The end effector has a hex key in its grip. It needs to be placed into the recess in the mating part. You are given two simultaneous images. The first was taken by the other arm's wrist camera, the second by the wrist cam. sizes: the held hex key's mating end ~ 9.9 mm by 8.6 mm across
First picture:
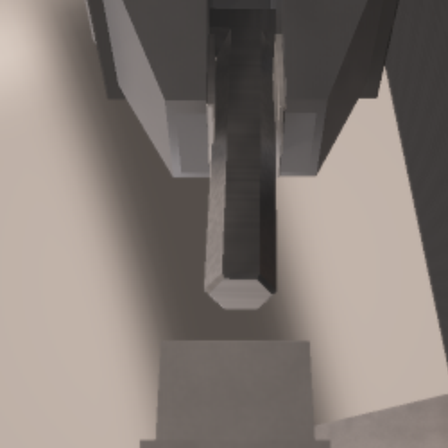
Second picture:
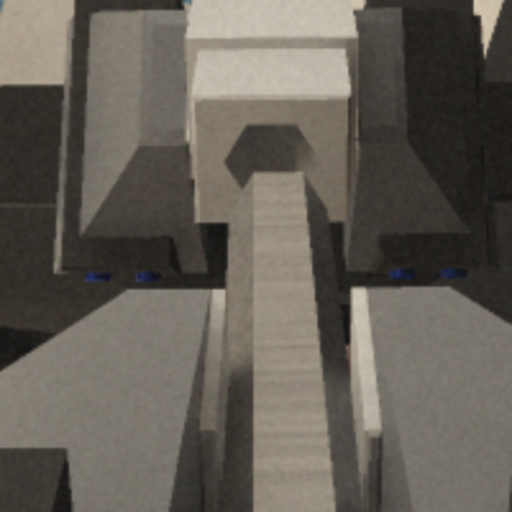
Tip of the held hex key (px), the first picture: (240, 294)
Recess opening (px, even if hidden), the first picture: (235, 366)
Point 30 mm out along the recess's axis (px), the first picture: (235, 179)
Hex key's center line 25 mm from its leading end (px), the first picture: (243, 157)
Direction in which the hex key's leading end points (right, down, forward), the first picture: [-0.02, 0.82, -0.57]
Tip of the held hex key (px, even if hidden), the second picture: (278, 208)
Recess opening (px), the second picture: (271, 161)
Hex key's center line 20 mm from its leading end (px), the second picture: (283, 323)
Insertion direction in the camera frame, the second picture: [-0.01, -0.34, 0.94]
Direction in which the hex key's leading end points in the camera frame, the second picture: [-0.03, -0.29, 0.96]
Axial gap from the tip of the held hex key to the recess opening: 11.0 mm
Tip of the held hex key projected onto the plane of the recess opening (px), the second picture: (278, 155)
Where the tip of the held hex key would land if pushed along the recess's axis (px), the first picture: (240, 369)
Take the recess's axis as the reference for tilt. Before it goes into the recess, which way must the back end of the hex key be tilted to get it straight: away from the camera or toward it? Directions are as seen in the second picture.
The back end must be tilted 3° away from the camera.
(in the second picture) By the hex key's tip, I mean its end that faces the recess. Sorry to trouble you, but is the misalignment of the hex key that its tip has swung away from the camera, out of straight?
Yes
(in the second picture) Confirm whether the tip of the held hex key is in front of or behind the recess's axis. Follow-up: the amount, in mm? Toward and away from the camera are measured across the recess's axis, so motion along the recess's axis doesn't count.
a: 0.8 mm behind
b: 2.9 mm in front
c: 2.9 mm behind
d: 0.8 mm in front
d
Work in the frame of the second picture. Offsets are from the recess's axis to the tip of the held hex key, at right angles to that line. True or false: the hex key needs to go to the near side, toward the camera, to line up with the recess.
False
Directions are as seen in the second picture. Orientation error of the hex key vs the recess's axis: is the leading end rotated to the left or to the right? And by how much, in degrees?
1° left
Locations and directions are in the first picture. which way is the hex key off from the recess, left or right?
right
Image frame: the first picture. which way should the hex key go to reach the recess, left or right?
left
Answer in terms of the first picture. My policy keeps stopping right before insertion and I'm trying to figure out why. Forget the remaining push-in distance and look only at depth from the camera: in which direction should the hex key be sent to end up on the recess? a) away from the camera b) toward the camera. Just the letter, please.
b
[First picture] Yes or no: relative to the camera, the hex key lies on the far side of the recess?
Yes
